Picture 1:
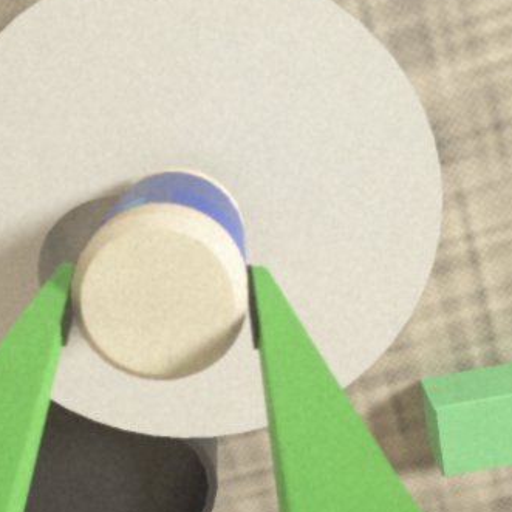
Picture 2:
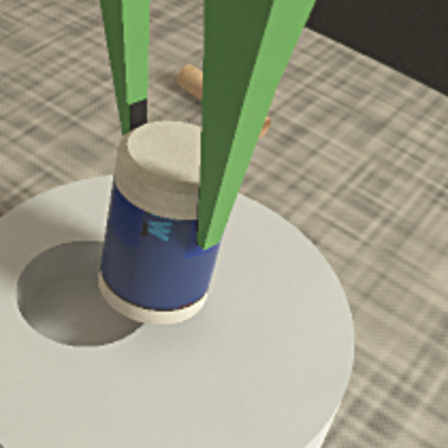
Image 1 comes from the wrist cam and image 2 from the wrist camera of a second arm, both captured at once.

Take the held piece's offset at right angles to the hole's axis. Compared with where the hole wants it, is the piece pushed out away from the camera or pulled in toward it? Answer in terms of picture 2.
Pulled in

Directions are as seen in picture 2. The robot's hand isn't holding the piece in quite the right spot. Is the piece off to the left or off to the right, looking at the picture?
It's off to the right.

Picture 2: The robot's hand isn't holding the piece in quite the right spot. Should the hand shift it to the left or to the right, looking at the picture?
It should shift it to the left.

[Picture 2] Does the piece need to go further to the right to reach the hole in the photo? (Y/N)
N

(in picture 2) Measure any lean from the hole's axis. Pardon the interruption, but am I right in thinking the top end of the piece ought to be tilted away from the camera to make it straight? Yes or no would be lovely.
No

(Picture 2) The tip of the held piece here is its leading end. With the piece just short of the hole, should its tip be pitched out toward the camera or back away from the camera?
Back away from the camera

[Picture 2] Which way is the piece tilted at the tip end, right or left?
Left
